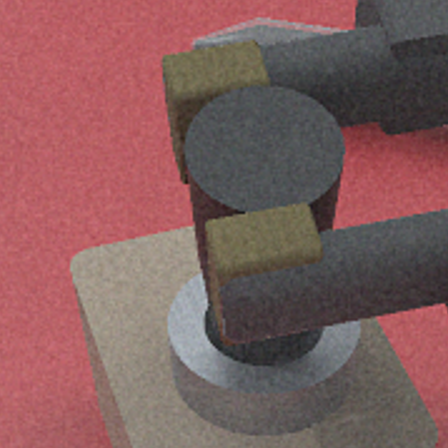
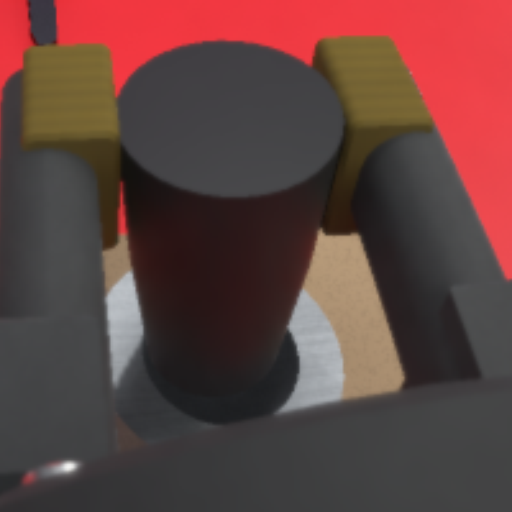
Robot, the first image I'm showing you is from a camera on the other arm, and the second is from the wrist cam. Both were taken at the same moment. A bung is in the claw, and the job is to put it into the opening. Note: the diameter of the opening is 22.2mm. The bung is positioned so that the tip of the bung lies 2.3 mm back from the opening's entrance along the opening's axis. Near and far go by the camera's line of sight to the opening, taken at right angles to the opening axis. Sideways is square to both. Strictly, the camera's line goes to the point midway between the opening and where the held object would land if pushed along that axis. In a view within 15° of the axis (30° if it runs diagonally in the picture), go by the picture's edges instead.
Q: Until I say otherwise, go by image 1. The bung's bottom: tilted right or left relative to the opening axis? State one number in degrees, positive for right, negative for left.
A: 0

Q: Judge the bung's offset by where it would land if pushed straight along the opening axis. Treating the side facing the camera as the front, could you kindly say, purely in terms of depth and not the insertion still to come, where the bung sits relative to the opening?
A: In front of it

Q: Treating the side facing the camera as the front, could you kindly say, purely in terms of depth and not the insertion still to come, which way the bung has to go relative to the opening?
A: Toward the back

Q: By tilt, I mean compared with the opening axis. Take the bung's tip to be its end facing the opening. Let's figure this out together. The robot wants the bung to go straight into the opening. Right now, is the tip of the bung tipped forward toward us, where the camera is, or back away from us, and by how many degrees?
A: Back away from us, 12 degrees.

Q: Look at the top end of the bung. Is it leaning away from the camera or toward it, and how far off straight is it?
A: Toward the camera, 12 degrees
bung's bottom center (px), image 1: [261, 319]
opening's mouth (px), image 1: [264, 321]
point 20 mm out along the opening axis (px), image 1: [264, 231]
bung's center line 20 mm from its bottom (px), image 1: [263, 247]
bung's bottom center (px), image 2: [213, 339]
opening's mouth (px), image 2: [222, 352]
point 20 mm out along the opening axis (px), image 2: [265, 268]
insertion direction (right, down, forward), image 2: [-0.16, 0.69, 0.70]
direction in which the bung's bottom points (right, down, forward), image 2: [0.04, 0.72, 0.69]
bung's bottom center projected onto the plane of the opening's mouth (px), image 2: [208, 347]
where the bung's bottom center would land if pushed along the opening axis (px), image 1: [261, 328]
